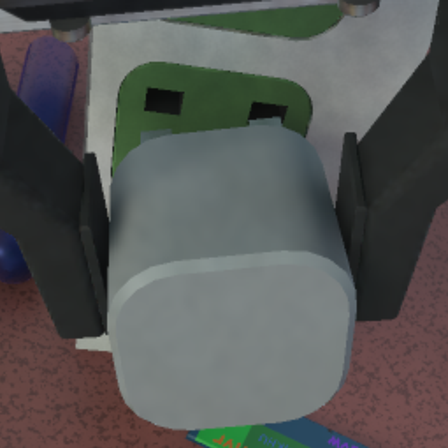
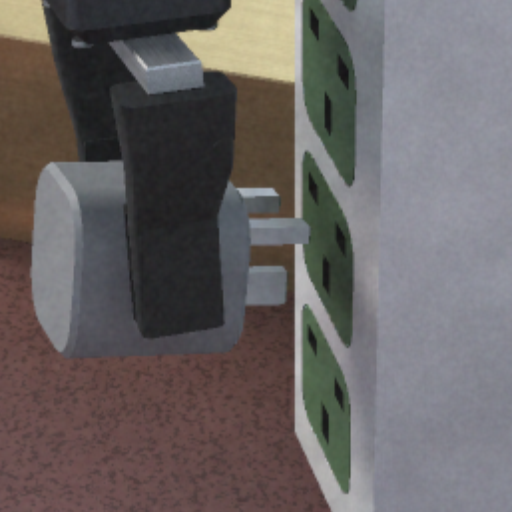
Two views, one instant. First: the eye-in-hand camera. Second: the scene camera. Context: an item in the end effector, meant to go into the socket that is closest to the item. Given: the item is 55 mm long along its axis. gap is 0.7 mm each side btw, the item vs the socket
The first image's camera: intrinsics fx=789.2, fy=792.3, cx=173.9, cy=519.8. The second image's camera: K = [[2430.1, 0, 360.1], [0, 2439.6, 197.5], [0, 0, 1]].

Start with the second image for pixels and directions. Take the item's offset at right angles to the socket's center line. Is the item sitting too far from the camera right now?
No
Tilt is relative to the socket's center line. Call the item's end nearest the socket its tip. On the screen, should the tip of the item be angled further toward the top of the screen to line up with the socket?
Yes
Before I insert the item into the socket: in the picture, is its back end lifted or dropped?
Lifted
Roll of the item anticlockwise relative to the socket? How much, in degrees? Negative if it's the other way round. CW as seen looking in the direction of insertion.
13
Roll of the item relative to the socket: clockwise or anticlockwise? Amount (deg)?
13° anticlockwise
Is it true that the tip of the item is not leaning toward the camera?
Yes
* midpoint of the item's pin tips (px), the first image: (212, 176)
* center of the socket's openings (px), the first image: (207, 147)
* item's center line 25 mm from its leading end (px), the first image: (220, 248)
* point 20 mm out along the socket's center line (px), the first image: (209, 213)
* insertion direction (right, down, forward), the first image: [0.00, -0.90, 0.44]
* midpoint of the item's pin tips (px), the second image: (288, 254)
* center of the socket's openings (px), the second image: (326, 248)
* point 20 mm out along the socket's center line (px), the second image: (243, 262)
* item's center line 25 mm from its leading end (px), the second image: (183, 256)
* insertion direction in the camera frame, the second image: [0.95, -0.15, 0.26]
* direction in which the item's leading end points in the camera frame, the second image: [0.94, -0.01, 0.35]
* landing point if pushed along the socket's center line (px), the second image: (327, 247)
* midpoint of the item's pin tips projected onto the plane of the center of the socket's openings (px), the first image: (211, 145)
